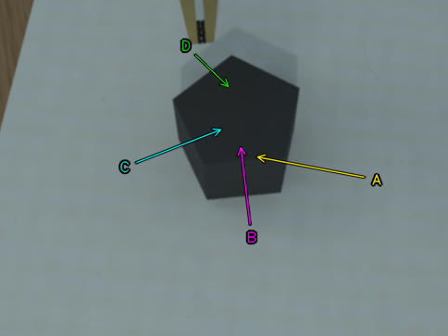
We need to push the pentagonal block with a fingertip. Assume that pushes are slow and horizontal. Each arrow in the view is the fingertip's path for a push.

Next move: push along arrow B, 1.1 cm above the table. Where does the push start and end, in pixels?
From [250, 224] to [240, 147]

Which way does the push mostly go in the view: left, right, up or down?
up

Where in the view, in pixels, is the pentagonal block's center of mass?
[238, 132]

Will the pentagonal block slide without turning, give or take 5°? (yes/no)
yes
